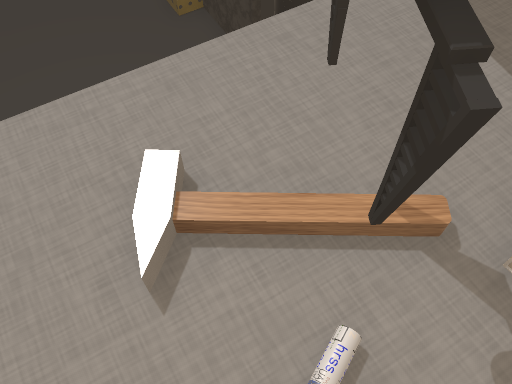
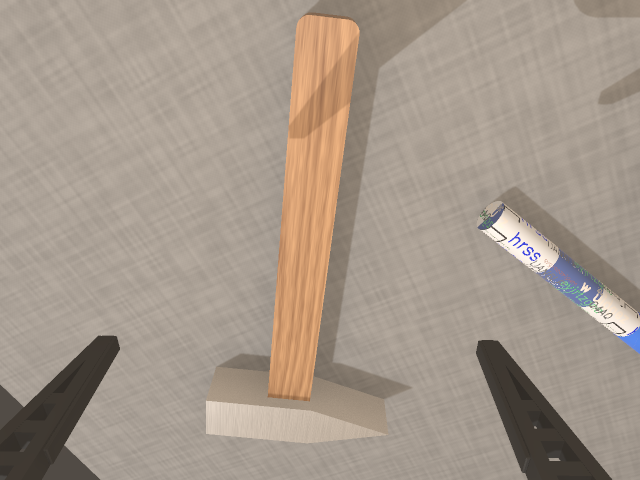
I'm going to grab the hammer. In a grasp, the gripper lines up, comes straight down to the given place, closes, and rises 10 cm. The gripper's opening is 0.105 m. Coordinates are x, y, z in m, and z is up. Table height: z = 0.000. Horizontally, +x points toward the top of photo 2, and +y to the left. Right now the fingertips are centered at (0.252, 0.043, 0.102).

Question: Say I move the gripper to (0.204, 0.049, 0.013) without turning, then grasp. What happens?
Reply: It swings in the fingers, since they grip too far from its center of mass.

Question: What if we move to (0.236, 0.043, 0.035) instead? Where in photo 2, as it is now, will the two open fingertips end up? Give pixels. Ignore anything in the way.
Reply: (186, 268) and (430, 270)
